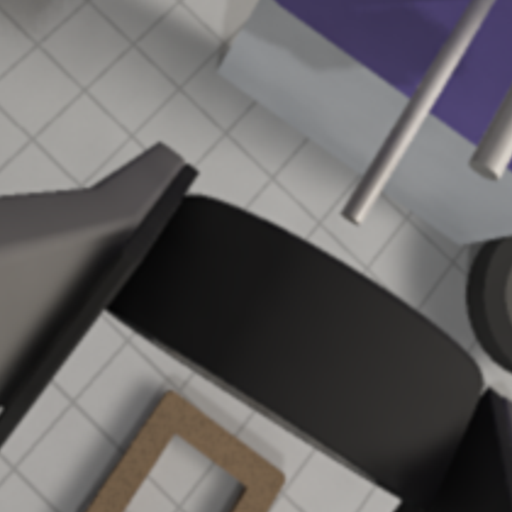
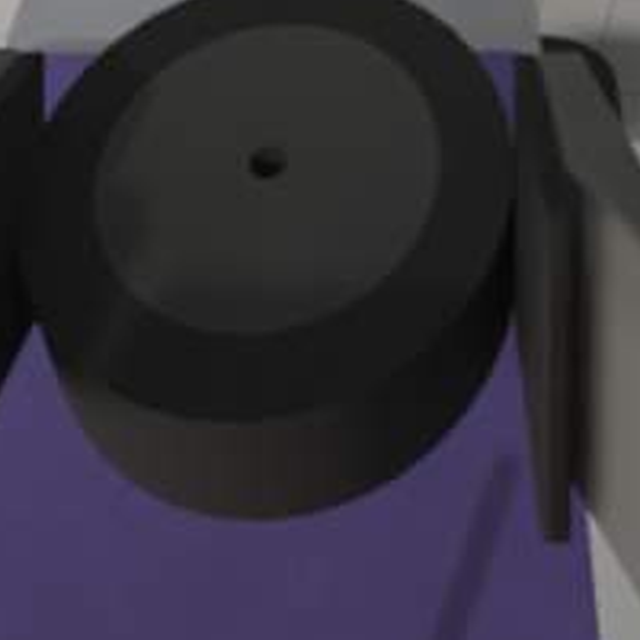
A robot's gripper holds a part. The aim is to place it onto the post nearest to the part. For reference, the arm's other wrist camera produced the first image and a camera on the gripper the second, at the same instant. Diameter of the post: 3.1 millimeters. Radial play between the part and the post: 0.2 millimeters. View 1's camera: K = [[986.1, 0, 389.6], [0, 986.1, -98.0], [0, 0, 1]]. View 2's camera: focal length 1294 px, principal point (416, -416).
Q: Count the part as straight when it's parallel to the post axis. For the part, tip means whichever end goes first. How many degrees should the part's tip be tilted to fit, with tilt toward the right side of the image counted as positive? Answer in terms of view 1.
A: 2°

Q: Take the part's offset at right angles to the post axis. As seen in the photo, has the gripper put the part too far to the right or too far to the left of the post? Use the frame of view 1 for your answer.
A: It has put it too far to the right.

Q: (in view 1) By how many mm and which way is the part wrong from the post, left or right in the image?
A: 2 mm right

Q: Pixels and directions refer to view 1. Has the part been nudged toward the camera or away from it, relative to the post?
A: Toward it
